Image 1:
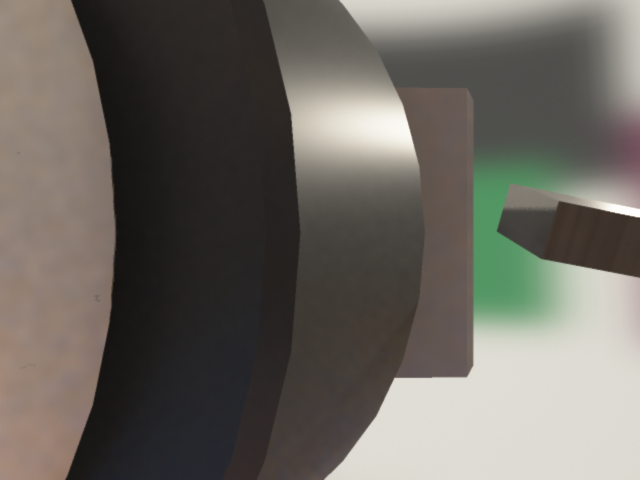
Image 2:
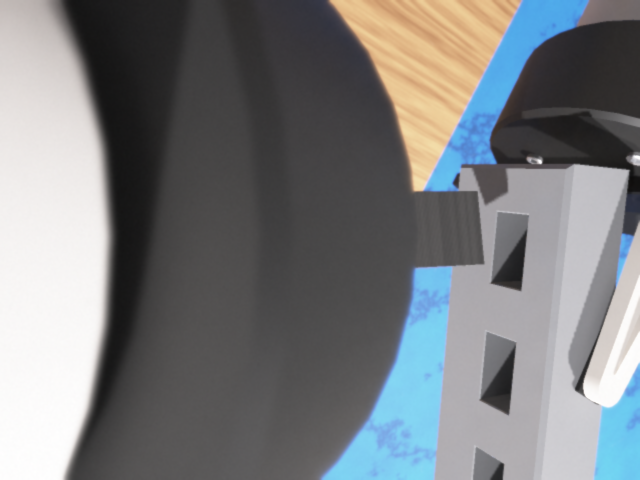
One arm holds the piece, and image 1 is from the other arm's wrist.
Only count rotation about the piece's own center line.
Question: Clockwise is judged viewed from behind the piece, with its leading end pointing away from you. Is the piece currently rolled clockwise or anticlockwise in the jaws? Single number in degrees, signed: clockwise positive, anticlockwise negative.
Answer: -6

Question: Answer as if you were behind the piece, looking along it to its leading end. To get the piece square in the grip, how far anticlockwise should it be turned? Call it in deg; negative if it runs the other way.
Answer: -6

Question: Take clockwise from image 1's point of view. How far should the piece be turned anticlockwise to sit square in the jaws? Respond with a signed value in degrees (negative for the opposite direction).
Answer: 6

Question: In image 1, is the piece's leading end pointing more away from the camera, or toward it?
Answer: toward

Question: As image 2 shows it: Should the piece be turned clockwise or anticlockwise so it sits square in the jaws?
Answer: clockwise
